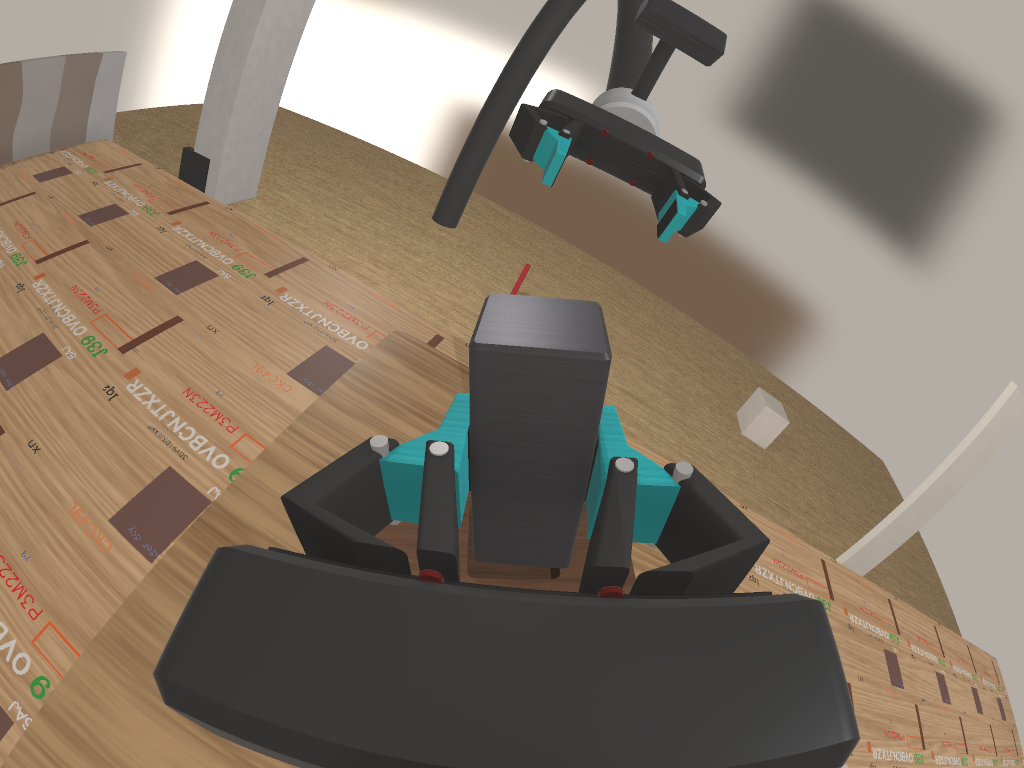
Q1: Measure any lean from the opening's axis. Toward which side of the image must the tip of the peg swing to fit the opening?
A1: Left
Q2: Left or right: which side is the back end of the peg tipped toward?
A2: Left
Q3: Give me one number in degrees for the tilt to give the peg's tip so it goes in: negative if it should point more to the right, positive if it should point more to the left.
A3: +2°
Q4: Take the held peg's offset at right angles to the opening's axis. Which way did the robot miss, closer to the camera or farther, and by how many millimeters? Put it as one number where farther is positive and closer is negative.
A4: -1.2 mm
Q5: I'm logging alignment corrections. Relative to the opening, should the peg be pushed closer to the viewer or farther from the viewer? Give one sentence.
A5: It should be pushed farther from the viewer.
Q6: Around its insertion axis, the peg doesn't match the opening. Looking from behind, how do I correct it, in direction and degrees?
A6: Counter-clockwise by 7°
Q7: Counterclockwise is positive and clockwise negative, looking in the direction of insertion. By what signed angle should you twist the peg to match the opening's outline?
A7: +7°
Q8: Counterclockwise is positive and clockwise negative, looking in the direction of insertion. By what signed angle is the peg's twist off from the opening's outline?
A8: -7°
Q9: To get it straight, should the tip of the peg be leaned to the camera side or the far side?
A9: Lean it 4° to the far side.
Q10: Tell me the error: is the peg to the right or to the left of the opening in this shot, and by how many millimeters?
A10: To the right, 3.5 millimeters
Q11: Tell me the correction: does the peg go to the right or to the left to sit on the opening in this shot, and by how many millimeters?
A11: To the left, 3.5 millimeters
